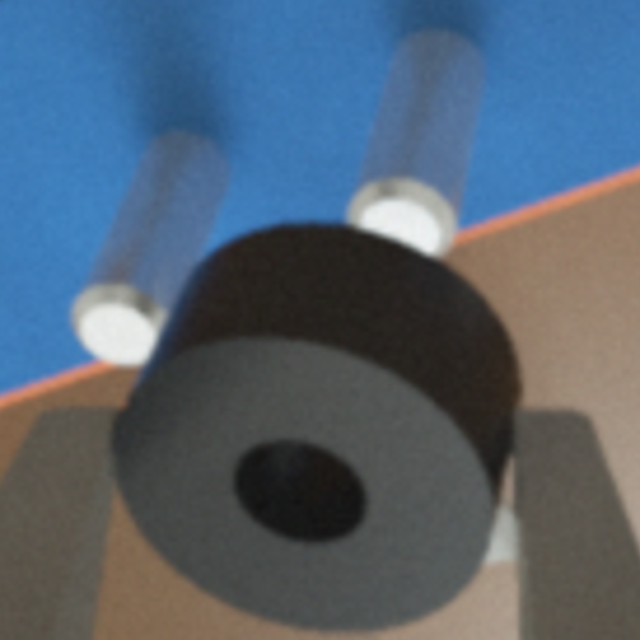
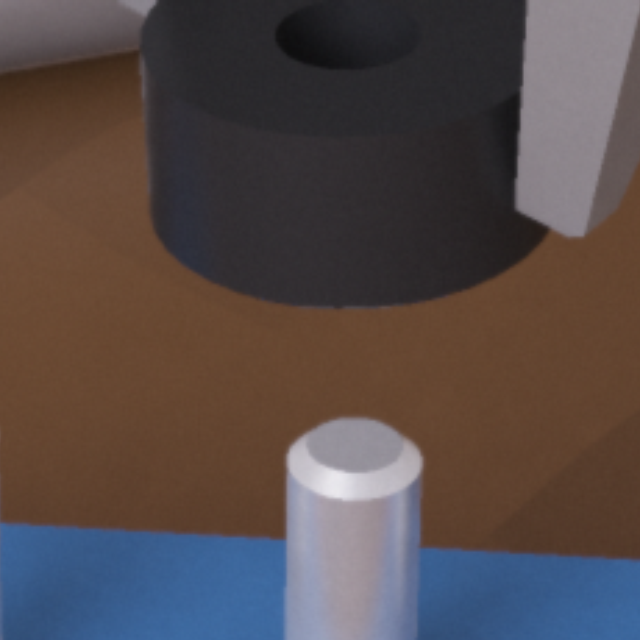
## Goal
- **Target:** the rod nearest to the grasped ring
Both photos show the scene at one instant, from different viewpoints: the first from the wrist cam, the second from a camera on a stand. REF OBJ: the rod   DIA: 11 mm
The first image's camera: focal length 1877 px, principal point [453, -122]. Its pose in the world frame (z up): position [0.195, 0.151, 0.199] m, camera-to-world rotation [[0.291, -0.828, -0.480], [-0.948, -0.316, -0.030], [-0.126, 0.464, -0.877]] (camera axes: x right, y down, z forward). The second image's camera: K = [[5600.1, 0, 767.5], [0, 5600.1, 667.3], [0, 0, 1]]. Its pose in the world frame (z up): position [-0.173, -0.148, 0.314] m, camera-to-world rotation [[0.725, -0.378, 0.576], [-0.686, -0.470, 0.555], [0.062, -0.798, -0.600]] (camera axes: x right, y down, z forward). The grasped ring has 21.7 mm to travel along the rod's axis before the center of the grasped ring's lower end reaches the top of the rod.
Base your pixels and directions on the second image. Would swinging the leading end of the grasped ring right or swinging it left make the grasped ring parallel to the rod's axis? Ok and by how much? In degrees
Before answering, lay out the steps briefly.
Leading end at [354, 205]
10 mm back along its center line: [350, 95]
If it were straight, that would be at [356, 98]
The difference has a component of 6.0 px left
At about 12.69 px/mm, that's 6.0 / 12.69 = 0.5 mm
Its tail end leans asin(0.5 / 10) = 3° that way, so its leading end points right
Answer: 3° left

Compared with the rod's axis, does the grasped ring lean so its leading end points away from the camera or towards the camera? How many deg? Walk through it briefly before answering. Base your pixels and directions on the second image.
If it were straight, the grasped ring would be seen about 58° from end-on
It's seen about 60° from end-on
Its tail end leans 60 - 58 = 2° away from the camera, so its leading end points towards the camera
Answer: 2° towards

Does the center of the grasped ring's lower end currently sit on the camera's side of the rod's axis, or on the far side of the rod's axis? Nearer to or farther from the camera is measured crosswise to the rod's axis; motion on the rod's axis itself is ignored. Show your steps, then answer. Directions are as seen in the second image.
The second image: leading end at [354, 205], rod at [355, 445]
The first image: leading end at [344, 365], rod at [399, 232]
Let g be the gap along the axis, d the offset away from the second image's camera, and s the offset to the right in the second image
s ≈ -0.5 mm
In the second image it looks 19.2 mm out along the axis: 0.82 g + 0.57 d = 19.2
In the first image it looks 12.6 mm out along the axis: 0.64 g - 0.56 d - 0.53 s = 12.6
Solving: g = 21.6 mm, d = 2.6 mm
Answer: Far side
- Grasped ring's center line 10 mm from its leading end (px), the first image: [316, 445]
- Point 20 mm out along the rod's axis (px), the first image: [366, 370]
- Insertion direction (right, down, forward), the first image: [0.13, -0.46, 0.88]
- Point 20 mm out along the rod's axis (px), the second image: [359, 239]
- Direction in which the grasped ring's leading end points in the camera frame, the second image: [-0.01, 0.82, 0.57]
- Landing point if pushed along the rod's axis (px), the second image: [349, 428]
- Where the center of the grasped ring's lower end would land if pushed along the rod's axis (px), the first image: [382, 216]

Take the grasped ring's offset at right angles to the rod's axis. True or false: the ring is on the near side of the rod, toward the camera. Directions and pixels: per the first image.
True

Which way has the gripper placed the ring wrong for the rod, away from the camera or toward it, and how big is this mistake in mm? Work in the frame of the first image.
Toward the camera, 1.5 mm.

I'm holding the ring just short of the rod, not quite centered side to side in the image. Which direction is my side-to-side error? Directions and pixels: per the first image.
Leftward.

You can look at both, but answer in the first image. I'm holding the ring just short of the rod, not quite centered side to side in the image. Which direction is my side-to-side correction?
Rightward.
